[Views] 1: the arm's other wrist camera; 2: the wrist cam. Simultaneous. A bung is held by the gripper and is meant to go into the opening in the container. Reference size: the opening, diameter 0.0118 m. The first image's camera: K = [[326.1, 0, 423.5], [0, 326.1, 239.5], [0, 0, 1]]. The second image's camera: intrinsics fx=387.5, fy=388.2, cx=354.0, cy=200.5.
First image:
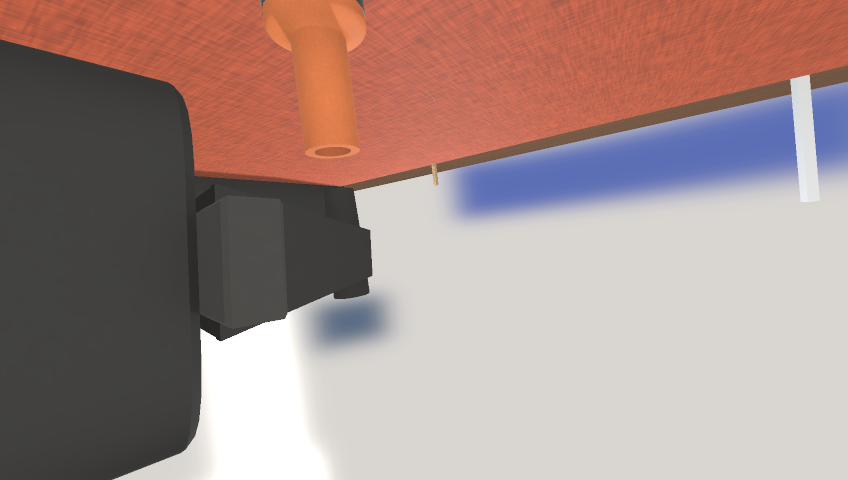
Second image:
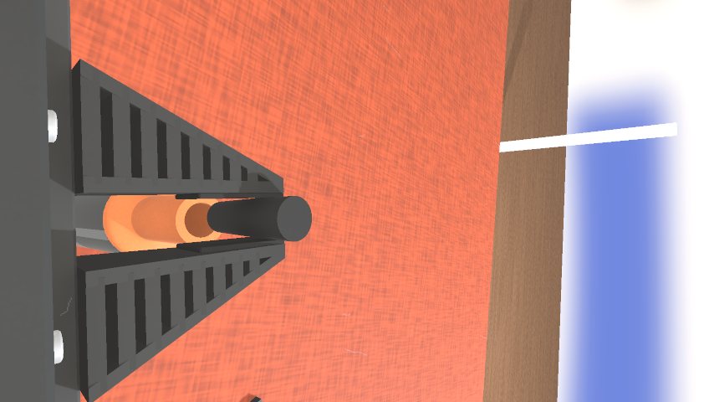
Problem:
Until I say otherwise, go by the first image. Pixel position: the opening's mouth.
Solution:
[332, 151]
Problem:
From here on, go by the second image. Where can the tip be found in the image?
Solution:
[221, 217]
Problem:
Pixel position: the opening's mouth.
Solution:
[201, 220]
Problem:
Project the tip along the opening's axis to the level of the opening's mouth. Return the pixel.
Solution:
[200, 216]
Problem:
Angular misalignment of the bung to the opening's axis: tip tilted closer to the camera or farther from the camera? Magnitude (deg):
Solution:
0°
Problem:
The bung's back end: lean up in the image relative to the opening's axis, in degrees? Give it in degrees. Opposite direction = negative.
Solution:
0
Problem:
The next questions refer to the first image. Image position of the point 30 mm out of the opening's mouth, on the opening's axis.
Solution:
[344, 241]
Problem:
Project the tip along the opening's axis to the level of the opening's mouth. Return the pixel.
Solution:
[333, 150]
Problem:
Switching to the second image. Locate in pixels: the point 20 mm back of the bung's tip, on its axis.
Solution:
[259, 217]
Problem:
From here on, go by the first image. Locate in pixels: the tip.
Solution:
[338, 190]
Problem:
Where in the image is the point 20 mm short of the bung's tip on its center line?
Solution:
[346, 250]
